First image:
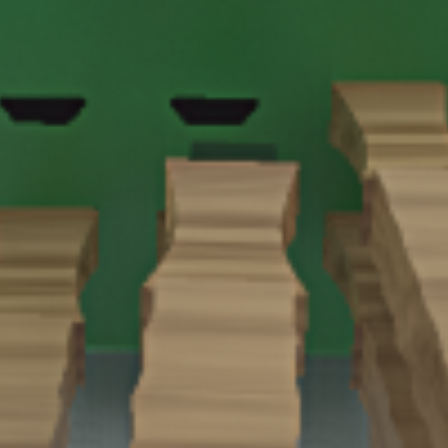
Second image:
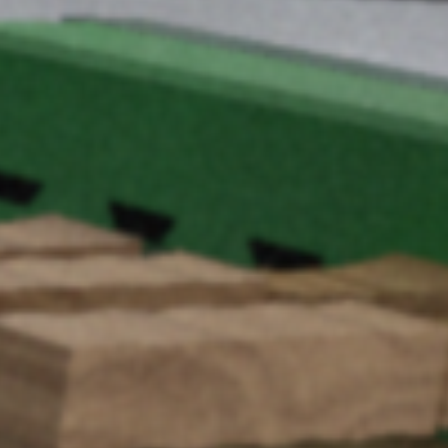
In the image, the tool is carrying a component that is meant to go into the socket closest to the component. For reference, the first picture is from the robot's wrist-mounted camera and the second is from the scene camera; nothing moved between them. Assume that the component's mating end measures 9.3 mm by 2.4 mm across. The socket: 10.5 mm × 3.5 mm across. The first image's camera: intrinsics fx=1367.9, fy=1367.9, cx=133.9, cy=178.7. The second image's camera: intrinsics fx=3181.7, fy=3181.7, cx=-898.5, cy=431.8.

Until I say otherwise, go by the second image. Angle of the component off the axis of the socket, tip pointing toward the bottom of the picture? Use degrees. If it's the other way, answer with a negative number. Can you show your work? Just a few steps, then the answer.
Tip at [193, 266]
10 mm back along its center line: [112, 266]
If it were straight, that would be at [116, 268]
The difference has a component of 3.0 px toward the top of the picture
At about 10.37 px/mm, that's 3.0 / 10.37 = 0.3 mm
Its back end leans asin(0.3 / 10) = 2° that way, so its tip points toward the bottom of the picture
Final answer: 2
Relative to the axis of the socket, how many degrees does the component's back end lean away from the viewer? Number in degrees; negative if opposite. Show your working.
If it were straight, the component would be seen about 45° from end-on
It's seen about 48° from end-on
Its back end leans 48 - 45 = 3° away from the viewer, so its tip points toward the viewer
Final answer: 3
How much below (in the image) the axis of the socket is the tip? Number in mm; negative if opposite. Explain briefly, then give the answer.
Tip at [193, 266], socket at [284, 262]
Gap along the axis ≈ 13.9 mm
Pushed straight in, it lands at [298, 263]
Its miss has a component of 1.3 px toward the bottom of the picture
Scale that way ≈ 10.01 px/mm
Offset = 1.3 / 10.01 = 0.1 mm
Final answer: 0.1
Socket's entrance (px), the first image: [214, 111]
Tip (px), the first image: [234, 152]
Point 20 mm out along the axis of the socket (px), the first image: [219, 176]
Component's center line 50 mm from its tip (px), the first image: [219, 386]
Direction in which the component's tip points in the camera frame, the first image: [0.09, -0.36, 0.93]
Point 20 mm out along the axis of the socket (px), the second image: [133, 267]
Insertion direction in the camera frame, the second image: [0.90, -0.05, 0.44]
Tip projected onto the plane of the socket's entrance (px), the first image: [229, 109]
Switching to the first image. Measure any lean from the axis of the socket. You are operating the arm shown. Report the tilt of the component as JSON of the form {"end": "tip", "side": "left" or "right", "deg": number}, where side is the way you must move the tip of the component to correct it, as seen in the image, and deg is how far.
{"end": "tip", "side": "left", "deg": 3}
